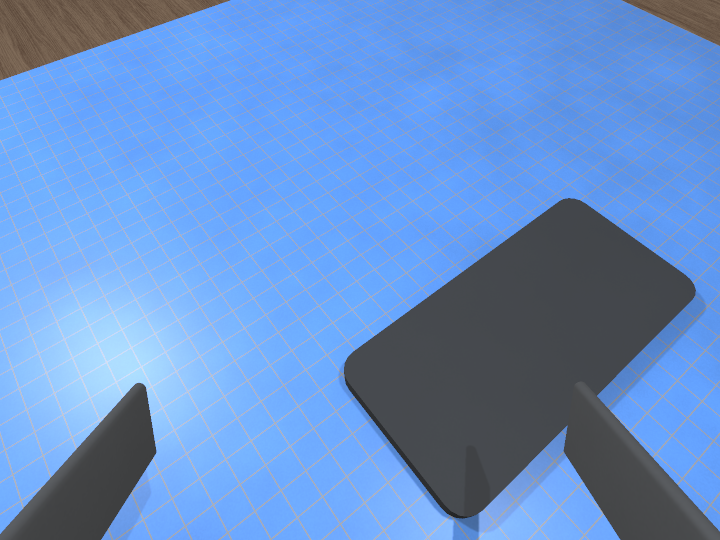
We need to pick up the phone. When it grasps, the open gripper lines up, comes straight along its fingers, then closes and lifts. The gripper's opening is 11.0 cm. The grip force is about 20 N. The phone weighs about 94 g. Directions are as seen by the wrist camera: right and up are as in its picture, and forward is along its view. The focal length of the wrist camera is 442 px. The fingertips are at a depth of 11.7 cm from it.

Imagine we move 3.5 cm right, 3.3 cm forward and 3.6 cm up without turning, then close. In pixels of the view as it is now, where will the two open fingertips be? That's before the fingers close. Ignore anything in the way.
[299, 280] and [624, 279]

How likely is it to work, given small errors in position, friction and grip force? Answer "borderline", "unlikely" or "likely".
unlikely

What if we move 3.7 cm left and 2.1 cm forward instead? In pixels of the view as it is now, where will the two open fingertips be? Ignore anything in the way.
[65, 396] and [417, 395]

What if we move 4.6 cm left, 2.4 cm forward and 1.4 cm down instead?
[42, 438] and [386, 437]

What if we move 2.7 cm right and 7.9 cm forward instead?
[296, 359] and [544, 358]
